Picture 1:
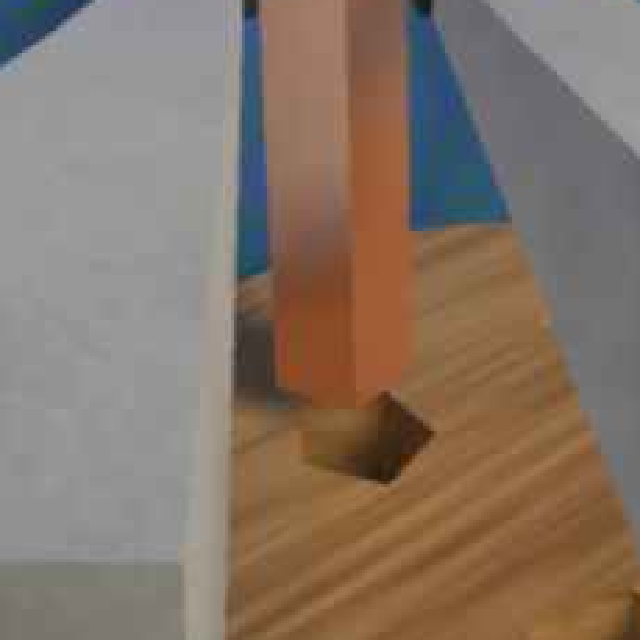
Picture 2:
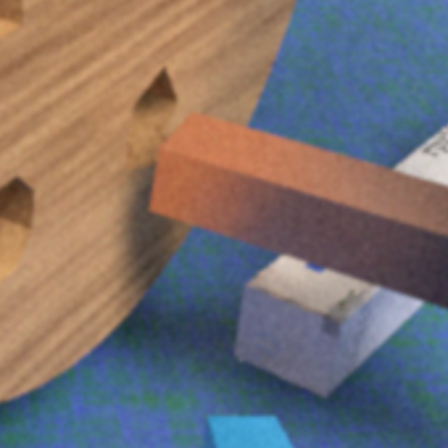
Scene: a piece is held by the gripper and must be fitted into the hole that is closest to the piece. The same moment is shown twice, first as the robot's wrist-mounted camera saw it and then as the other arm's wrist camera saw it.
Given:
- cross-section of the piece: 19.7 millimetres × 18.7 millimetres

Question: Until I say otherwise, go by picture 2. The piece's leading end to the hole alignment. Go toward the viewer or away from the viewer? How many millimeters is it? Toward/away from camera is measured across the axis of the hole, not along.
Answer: Toward, 1.9 mm

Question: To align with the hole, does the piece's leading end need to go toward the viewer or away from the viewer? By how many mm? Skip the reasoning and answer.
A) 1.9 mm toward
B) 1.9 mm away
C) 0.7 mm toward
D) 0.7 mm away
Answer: A
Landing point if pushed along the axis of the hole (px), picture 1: x=341, y=403
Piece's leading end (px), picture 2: x=175, y=166
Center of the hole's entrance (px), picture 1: x=360, y=432
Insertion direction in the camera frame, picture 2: [-0.82, -0.35, 0.46]
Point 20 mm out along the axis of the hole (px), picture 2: x=250, y=152
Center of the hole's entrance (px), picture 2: x=151, y=122
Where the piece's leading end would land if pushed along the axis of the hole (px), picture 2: x=144, y=157
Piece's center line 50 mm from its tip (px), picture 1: x=329, y=41

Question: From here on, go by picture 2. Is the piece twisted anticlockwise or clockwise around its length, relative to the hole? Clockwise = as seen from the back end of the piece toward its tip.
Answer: Clockwise

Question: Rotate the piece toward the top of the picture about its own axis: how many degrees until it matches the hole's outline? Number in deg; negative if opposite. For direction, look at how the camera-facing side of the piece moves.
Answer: -7
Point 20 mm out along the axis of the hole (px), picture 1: x=357, y=306
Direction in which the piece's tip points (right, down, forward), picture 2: [-0.82, -0.35, 0.46]
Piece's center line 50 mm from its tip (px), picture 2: x=441, y=249
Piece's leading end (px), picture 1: x=339, y=364
